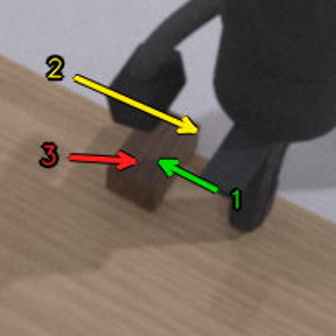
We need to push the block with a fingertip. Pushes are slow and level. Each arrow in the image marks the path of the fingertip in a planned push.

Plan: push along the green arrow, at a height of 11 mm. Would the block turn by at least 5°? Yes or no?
No
